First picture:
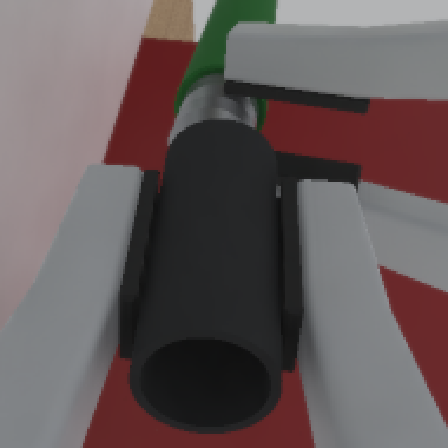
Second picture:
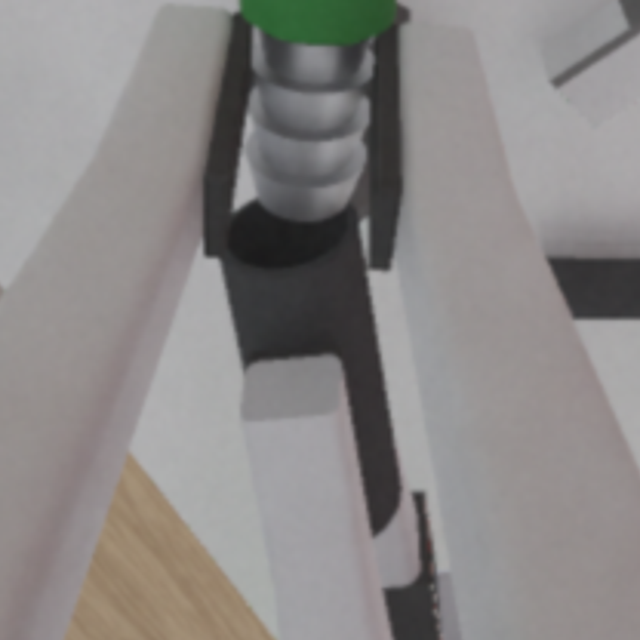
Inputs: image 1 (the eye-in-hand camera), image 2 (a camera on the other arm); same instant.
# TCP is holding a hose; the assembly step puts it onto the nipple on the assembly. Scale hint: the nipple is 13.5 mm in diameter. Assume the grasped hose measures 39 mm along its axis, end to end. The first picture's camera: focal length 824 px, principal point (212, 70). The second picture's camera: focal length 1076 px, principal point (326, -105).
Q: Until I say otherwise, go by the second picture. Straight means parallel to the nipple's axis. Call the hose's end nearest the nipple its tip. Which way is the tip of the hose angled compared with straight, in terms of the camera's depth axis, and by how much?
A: Away from the camera, 3°
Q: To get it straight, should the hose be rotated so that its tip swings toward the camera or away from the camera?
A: Toward the camera
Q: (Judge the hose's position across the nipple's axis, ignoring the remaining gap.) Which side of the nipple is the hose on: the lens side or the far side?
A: the lens side
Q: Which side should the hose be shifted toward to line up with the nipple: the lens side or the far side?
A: the far side
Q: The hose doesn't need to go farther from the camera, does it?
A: Yes, it does.
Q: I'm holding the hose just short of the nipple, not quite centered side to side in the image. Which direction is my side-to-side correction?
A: Rightward.
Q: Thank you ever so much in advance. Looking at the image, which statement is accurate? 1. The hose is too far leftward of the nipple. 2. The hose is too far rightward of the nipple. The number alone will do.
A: 1
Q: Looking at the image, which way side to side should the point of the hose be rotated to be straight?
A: Right
